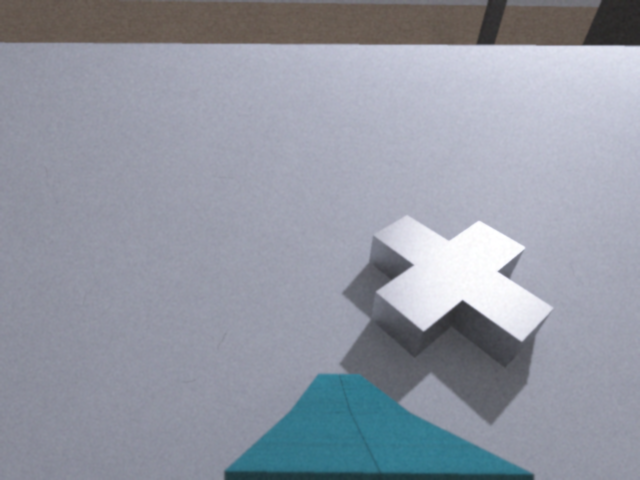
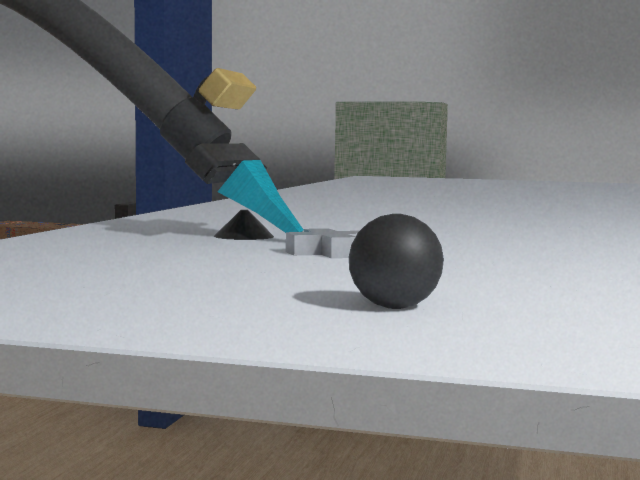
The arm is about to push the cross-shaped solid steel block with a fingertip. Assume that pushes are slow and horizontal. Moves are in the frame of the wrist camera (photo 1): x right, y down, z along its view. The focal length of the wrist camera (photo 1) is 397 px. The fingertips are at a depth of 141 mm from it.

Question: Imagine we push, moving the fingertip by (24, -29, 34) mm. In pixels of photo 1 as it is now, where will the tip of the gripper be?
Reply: (388, 291)

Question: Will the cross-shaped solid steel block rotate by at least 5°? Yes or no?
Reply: Yes
